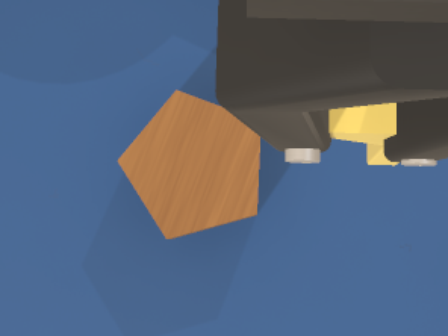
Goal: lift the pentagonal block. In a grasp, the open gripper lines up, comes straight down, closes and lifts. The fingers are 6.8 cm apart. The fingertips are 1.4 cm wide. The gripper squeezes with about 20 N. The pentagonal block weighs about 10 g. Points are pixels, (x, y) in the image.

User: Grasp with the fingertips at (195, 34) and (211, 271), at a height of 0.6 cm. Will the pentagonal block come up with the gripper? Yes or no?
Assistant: Yes
